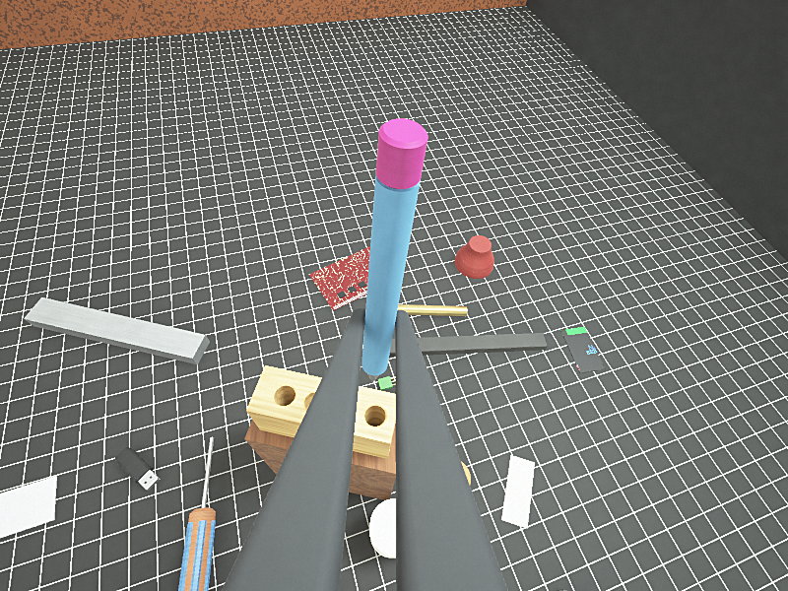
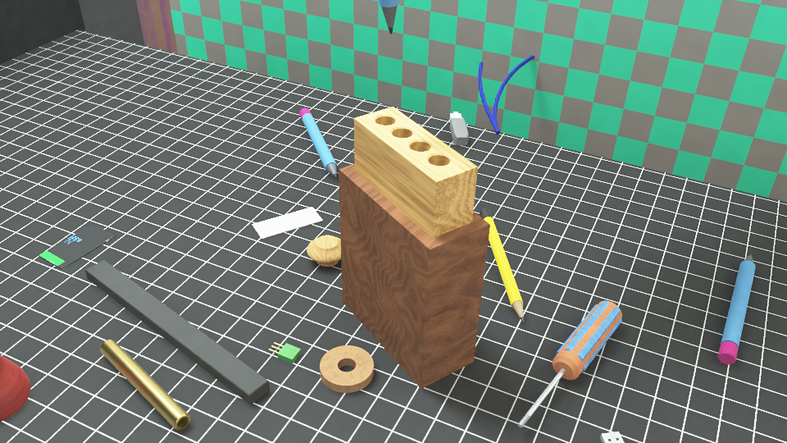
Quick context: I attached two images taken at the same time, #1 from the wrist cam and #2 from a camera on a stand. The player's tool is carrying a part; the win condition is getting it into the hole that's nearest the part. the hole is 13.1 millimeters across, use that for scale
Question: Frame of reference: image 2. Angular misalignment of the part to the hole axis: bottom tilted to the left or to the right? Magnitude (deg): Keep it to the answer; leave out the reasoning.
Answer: right, 4.2 degrees
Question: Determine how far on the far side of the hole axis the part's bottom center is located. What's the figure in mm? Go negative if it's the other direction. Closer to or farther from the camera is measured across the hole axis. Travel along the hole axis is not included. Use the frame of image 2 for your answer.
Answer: 0
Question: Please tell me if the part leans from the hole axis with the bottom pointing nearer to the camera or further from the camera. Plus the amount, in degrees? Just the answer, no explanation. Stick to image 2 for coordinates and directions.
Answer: further, 0.6 degrees
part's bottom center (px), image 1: [372, 381]
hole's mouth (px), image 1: [375, 415]
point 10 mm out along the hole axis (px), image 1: [375, 410]
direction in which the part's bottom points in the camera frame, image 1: [-0.11, 0.60, 0.79]
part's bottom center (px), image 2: [391, 33]
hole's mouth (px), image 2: [385, 119]
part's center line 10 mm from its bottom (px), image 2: [390, 17]
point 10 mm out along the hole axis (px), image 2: [385, 105]
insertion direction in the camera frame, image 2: [-0.02, 0.80, 0.60]
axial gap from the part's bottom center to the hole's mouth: 58 mm
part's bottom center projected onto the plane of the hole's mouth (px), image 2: [389, 120]
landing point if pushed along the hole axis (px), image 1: [371, 417]
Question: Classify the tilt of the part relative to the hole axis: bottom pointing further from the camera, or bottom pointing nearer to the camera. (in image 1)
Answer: nearer
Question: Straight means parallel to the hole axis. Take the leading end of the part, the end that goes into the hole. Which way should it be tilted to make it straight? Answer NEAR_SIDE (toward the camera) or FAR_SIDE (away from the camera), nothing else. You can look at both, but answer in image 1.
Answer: FAR_SIDE
